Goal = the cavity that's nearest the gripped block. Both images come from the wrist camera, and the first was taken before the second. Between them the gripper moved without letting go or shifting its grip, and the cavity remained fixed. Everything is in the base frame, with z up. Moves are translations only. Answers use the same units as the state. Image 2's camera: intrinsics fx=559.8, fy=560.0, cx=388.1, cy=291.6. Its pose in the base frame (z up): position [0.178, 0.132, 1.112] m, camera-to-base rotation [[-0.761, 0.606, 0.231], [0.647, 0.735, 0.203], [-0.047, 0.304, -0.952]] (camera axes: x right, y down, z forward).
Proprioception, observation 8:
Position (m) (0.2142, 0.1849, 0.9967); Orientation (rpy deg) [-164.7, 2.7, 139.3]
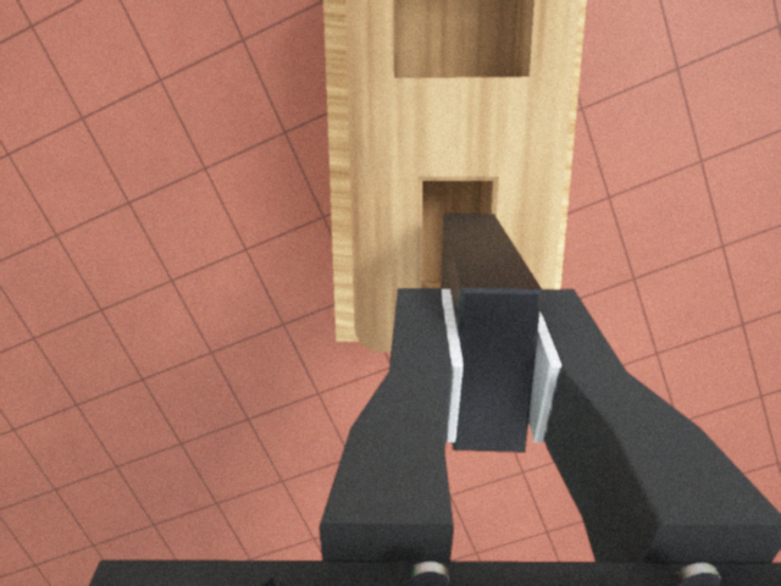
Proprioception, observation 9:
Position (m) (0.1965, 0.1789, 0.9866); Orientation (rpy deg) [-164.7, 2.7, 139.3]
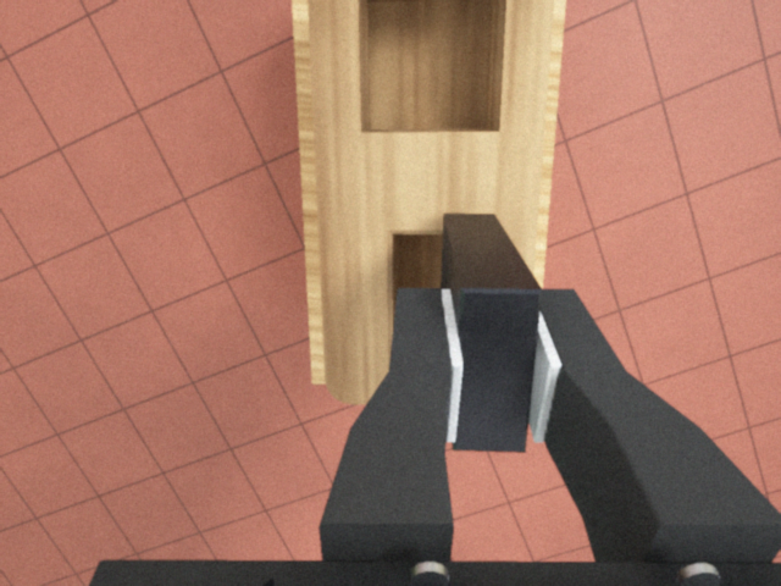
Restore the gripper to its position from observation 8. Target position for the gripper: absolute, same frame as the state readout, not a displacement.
(0.2142, 0.1849, 0.9967)

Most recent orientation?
[-164.7, 2.7, 139.3]
